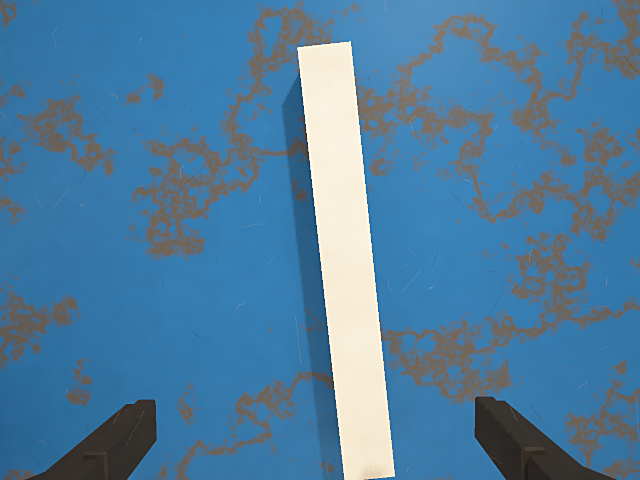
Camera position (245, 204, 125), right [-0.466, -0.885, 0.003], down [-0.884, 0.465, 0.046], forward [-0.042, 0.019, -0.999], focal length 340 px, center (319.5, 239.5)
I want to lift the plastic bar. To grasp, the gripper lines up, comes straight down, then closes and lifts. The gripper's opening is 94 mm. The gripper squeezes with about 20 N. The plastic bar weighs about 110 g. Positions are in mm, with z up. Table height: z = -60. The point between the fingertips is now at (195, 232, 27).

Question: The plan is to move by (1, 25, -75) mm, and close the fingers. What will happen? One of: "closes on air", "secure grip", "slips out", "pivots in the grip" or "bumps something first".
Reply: bumps something first

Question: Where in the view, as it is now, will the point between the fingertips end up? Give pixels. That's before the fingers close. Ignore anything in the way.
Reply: (274, 355)

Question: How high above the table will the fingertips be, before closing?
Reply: 11 mm

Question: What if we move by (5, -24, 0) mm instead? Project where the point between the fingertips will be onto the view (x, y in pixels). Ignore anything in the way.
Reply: (380, 367)
